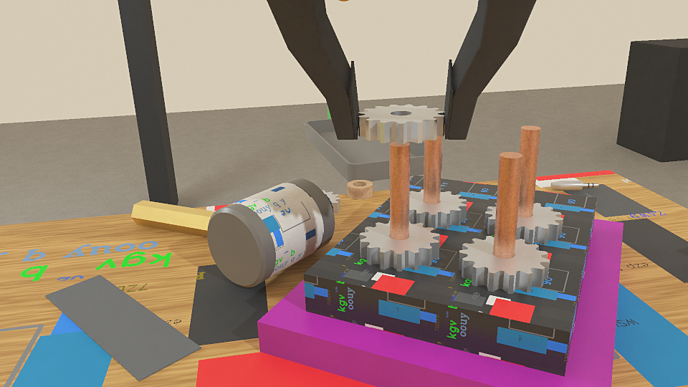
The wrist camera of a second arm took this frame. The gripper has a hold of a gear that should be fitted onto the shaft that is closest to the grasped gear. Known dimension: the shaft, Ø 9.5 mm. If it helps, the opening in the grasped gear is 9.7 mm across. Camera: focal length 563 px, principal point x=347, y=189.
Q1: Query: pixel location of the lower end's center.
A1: x=401, y=132
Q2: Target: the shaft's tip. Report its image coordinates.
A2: x=399, y=143
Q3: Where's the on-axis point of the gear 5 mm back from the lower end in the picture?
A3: x=401, y=121
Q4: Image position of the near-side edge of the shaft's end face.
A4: x=399, y=146
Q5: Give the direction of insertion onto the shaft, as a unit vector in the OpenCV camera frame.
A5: [0.03, 0.94, 0.34]
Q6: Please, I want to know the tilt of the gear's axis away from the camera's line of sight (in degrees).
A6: 76
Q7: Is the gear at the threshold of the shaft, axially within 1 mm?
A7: No
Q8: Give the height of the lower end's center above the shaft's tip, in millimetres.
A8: 6
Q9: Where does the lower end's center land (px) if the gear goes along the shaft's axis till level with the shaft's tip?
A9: x=401, y=144
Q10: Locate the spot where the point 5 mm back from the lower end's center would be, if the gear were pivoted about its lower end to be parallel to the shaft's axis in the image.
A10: x=401, y=121
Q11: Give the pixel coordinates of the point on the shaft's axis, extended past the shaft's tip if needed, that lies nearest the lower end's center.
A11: x=399, y=131
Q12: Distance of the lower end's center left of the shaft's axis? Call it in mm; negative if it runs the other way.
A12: -1
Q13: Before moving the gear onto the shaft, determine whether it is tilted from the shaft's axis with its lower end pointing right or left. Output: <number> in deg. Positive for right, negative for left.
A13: 0
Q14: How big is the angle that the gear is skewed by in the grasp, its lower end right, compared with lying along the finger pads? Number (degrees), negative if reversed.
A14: 0
